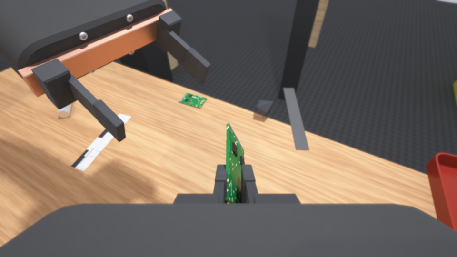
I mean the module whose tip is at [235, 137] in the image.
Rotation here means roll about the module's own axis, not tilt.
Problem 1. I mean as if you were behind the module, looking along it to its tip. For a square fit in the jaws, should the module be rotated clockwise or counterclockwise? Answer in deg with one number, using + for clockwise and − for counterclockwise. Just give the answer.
19
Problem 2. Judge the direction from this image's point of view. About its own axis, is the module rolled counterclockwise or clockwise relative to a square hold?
Counterclockwise
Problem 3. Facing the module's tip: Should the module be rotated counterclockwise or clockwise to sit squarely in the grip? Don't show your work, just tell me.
Counterclockwise
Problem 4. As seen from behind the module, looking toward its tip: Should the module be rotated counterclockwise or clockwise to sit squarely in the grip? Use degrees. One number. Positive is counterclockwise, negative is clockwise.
-19
